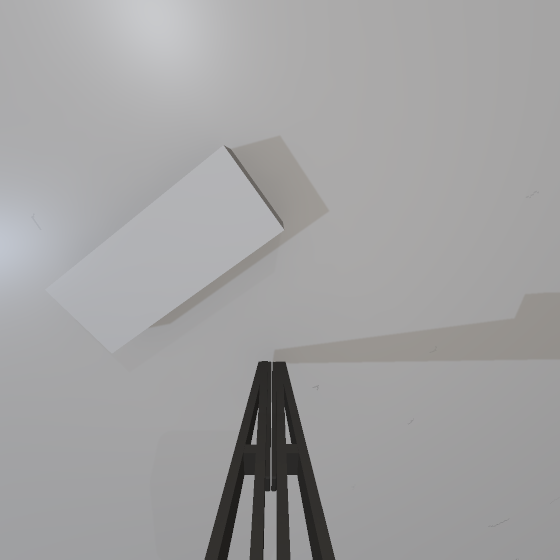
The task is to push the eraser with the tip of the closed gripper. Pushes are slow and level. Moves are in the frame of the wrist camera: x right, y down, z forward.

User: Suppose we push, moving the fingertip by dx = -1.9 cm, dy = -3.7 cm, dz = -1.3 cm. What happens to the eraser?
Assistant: It slides, and turns counterclockwise by about 20° (seen from above).

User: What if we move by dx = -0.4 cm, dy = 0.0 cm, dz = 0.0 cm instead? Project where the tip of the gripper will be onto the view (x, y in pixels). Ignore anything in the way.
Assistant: [259, 367]

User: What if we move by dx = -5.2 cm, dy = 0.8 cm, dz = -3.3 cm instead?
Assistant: [8, 452]
